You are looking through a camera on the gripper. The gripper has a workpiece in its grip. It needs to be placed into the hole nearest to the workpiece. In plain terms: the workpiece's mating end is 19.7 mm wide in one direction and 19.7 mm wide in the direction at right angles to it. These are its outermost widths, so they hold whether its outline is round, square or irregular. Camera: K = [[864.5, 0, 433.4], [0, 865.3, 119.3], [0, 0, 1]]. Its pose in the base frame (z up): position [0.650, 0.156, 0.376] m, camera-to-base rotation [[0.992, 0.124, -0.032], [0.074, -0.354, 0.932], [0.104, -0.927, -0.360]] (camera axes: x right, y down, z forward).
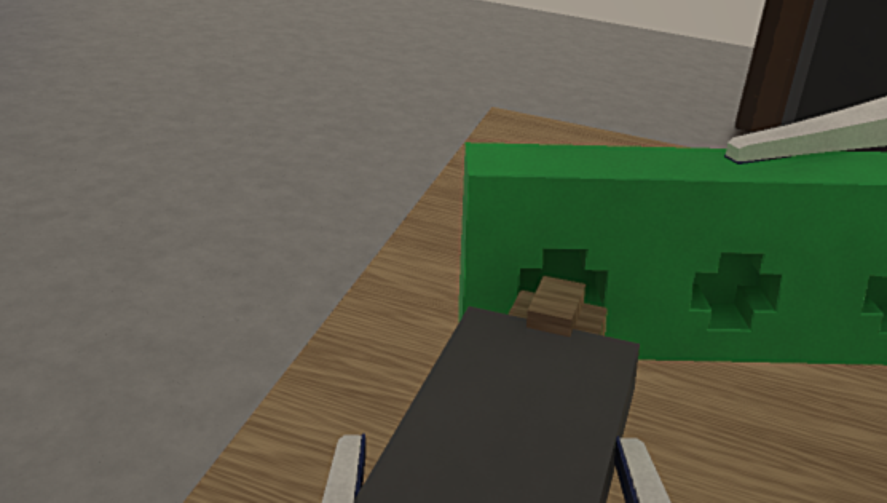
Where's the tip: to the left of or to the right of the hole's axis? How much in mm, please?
1.5 mm left
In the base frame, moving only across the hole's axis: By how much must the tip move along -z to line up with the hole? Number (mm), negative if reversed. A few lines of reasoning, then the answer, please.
Move right ≈ 1.5 mm, along [0.93, 0.08, 0.37]
Move to the far side ≈ -2.4 mm, along [0.37, 0.00, -0.93]
z: 1.5 × 0.37 + -2.4 × -0.93 = 2.8 mm
Final answer: -2.8
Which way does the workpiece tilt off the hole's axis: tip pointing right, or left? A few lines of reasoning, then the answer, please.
Tip at [562, 315]
50 mm back along its center line: [498, 472]
If it were straight, that would be at [603, 476]
The difference has a component of 101.7 px left
At about 5.75 px/mm, that's 101.7 / 5.75 = 17.7 mm
Its rear end leans asin(17.7 / 50) = 21° that way, so its tip points right
Final answer: Right
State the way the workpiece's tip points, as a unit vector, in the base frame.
[0.28, 0.96, 0.05]
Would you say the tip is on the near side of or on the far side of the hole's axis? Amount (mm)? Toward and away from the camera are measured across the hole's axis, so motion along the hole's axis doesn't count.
2.4 mm to the far side
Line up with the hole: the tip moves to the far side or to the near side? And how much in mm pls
2.4 mm to the near side
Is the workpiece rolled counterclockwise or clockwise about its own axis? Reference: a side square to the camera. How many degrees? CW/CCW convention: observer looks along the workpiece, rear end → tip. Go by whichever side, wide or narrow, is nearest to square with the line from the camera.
15° counterclockwise
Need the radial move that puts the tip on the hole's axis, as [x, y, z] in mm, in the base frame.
[0.5, 0.1, 2.8]
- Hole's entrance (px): [562, 289]
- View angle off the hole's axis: 32°
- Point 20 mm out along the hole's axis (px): [575, 338]
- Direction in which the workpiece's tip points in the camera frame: [0.35, -0.35, 0.86]
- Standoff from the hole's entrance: 7.1 mm
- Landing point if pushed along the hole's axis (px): [558, 299]
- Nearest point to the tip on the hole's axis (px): [566, 305]
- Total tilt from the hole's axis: 21°
